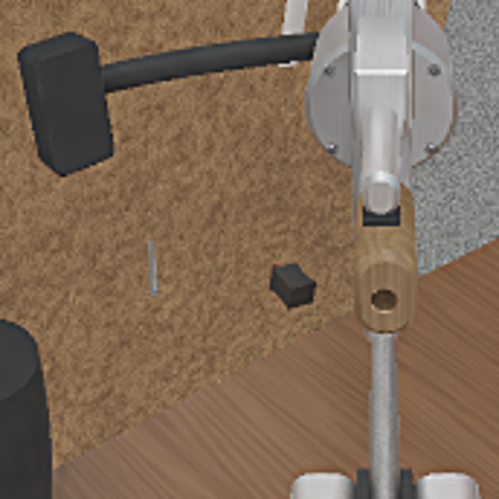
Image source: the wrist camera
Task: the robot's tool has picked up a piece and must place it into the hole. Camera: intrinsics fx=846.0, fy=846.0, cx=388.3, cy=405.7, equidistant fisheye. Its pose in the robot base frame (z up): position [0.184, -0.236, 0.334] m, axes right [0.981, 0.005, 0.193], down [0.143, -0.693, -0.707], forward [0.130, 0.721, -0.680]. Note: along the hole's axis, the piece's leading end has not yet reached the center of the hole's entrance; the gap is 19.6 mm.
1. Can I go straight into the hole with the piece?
Yes. It's lined up and straight, so guide it straight in.

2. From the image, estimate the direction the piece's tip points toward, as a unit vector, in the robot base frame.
[0.00, 1.00, -0.06]

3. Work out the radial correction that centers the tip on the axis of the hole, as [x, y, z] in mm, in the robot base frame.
[0.1, 0.0, -0.1]

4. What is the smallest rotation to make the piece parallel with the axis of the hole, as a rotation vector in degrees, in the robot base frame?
[0, 0, 0]

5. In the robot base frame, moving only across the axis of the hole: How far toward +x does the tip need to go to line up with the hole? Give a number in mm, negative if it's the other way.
0.1

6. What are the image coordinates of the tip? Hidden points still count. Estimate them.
(383, 345)

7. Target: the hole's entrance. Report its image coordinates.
(383, 301)

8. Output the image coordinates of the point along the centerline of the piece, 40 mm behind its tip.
(384, 460)

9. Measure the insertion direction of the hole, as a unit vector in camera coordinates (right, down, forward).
[-0.01, -0.65, 0.76]

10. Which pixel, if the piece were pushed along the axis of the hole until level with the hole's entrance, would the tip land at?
(383, 300)
